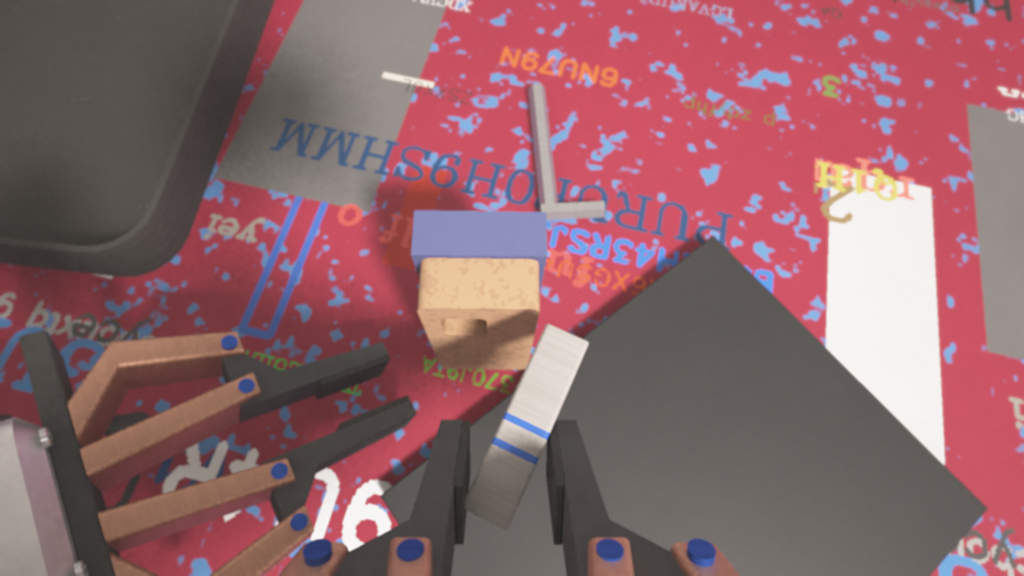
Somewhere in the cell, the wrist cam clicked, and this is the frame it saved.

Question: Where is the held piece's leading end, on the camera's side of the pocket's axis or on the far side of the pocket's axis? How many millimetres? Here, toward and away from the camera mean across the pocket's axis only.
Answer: 19.6 mm to the camera's side

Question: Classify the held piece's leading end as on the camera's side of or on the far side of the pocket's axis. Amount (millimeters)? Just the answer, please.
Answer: 19.6 mm to the camera's side

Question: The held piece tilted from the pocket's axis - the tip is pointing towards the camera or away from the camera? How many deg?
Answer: 2 deg towards

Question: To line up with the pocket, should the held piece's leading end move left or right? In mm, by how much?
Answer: 27.1 mm left

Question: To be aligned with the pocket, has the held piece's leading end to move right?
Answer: no

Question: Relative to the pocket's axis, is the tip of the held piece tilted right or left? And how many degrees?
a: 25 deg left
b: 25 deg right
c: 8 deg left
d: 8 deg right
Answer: b

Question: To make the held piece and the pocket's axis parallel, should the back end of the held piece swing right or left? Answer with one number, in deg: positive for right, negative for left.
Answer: 25

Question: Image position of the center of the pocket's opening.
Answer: (464,327)

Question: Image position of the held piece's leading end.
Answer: (564,339)

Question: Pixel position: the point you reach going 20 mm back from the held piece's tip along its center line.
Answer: (532,412)

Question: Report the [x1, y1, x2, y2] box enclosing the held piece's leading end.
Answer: [542, 323, 589, 355]

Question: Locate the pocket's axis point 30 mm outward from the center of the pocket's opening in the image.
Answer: (461,432)

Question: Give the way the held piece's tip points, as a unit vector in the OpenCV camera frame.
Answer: [0.42, -0.85, 0.30]

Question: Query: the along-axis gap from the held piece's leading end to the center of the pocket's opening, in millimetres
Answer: 9.3

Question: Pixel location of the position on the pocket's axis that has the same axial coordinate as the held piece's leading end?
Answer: (463,358)

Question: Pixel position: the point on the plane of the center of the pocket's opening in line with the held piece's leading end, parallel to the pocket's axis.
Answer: (563,305)
